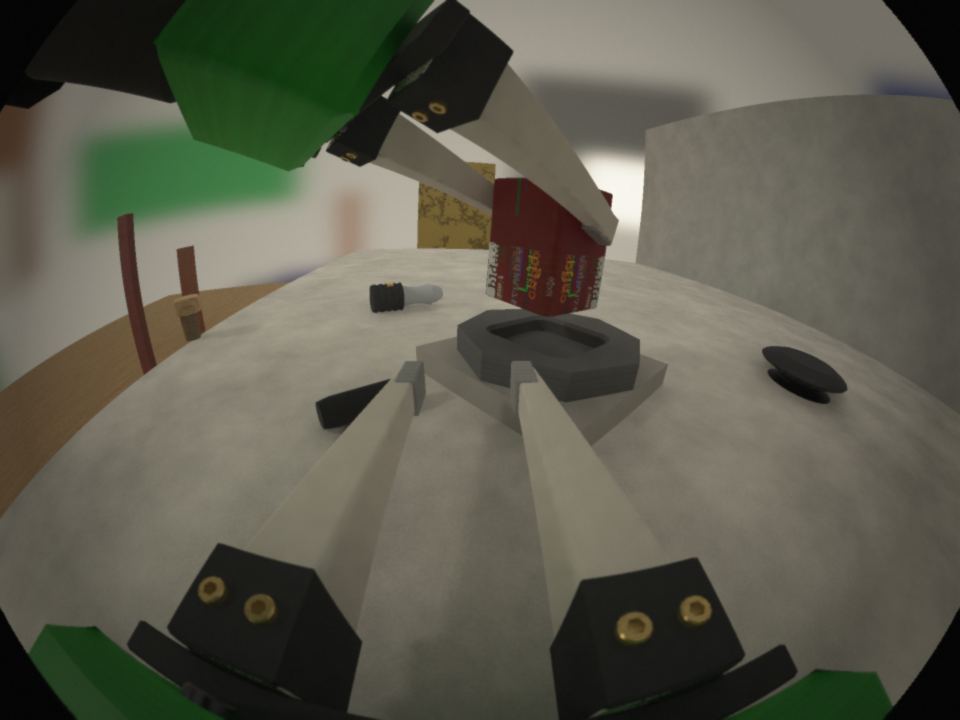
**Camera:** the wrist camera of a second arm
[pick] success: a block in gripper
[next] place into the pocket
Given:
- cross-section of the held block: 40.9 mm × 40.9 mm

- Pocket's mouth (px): (549, 333)
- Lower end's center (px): (541, 300)
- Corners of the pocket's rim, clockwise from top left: (483, 328), (542, 315), (612, 338), (560, 359)
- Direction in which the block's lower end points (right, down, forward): [-0.07, 0.90, 0.42]
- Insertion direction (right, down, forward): [-0.05, 0.92, 0.39]
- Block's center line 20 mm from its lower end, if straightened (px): (545, 258)
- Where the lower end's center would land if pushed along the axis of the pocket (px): (538, 336)

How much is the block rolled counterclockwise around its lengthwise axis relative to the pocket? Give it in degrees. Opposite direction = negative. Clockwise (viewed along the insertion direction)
-3

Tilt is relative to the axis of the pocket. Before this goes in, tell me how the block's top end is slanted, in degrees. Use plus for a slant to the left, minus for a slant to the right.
-2°

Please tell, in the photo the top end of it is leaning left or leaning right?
right

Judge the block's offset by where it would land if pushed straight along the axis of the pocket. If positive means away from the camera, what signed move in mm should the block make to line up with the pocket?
+8 mm

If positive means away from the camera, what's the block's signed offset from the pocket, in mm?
-8 mm
